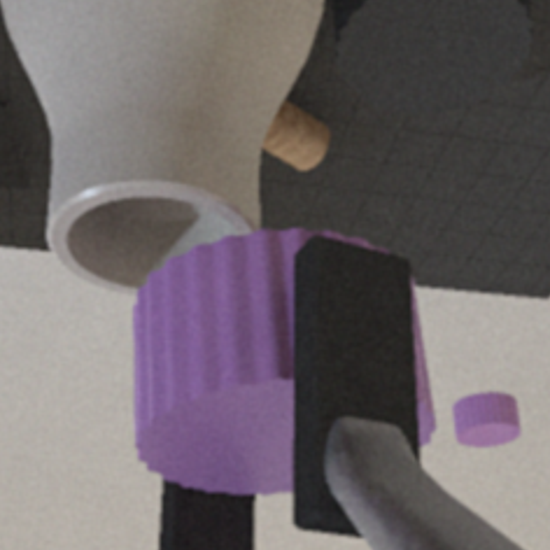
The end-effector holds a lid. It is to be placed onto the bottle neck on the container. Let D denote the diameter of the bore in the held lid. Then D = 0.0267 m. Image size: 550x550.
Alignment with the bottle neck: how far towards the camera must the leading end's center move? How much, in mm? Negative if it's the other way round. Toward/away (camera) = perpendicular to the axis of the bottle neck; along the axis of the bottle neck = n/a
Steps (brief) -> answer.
Leading end at (275, 308), bottle neck at (154, 247)
Gap along the axis ≈ 10.2 mm
Pushed straight on, it lands at (273, 234)
Its miss has a component of 14.9 px nearer to the camera
Scale that way ≈ 4.55 px/mm
Offset = 14.9 / 4.55 = 3.3 mm
So: -3.3

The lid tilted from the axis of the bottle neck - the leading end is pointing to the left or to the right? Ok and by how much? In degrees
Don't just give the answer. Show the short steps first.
Leading end at (275, 308)
10 mm back along its center line: (282, 387)
If it were straight, that would be at (277, 388)
The difference has a component of 4.4 px to the right
At about 9.03 px/mm, that's 4.4 / 9.03 = 0.5 mm
Its back end leans asin(0.5 / 10) = 3° that way, so its leading end points to the left
So: left, 3°

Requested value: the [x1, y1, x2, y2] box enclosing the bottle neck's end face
[51, 187, 255, 297]

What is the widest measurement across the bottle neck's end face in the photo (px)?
204 px

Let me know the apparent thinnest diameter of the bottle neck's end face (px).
109 px

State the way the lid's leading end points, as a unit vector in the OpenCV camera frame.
[-0.09, -0.89, 0.44]

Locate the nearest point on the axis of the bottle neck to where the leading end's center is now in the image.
(152, 321)
